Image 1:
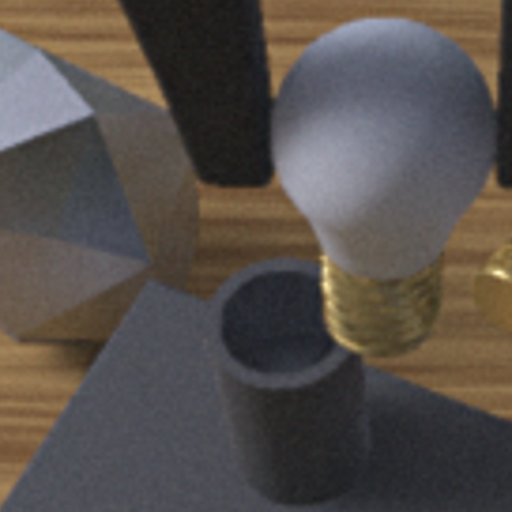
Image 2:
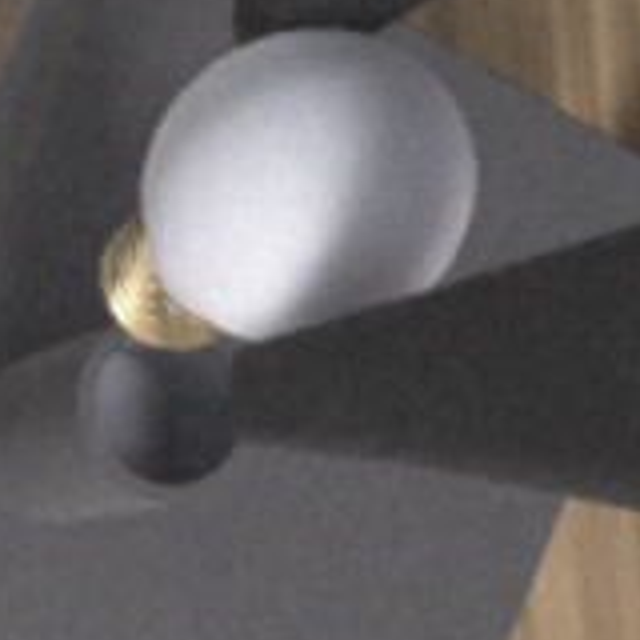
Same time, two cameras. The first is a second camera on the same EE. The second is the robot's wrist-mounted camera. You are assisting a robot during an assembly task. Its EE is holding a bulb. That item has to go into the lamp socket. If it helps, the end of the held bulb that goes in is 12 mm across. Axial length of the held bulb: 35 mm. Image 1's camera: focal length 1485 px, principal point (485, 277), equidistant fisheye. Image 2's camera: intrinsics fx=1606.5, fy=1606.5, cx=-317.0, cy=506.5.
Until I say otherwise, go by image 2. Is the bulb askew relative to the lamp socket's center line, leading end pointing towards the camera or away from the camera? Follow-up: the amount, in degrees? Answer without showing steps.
away, 6 degrees
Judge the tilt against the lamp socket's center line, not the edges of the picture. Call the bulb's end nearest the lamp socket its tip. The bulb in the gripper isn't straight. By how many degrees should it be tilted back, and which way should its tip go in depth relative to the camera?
6°, tip toward the camera
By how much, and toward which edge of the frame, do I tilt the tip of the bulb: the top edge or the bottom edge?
4° toward the top edge
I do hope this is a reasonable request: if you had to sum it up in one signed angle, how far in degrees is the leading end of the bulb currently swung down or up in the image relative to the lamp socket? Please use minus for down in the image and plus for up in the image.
-4°
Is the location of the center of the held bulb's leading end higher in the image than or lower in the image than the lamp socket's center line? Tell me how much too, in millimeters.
higher, 9.8 mm
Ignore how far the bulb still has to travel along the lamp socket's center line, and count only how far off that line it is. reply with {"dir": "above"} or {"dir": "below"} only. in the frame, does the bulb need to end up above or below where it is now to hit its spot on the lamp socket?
{"dir": "below"}
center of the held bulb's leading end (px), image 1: (382, 314)
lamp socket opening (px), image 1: (281, 321)
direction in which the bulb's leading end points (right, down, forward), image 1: [-0.06, 0.67, 0.74]
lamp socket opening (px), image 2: (170, 407)
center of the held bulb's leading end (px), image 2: (171, 279)
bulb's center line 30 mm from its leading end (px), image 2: (337, 167)
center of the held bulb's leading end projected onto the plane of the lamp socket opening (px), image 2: (166, 281)
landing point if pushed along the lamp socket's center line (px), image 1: (382, 319)
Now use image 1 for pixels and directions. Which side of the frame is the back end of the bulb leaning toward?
Right
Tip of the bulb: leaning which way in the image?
Left
